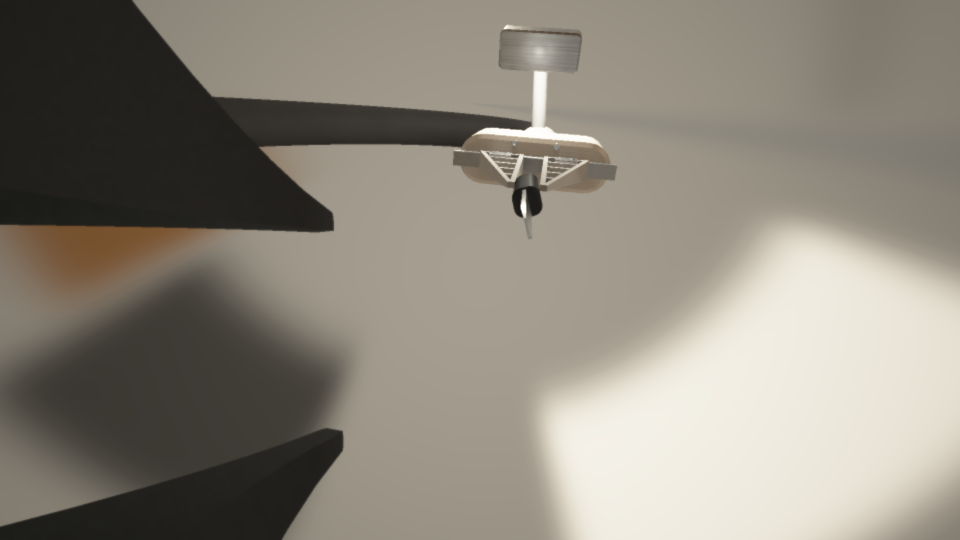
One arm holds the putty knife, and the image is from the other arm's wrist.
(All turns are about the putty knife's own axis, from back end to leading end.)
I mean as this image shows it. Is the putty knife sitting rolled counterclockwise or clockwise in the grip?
counterclockwise
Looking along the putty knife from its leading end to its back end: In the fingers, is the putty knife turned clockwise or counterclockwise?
counterclockwise
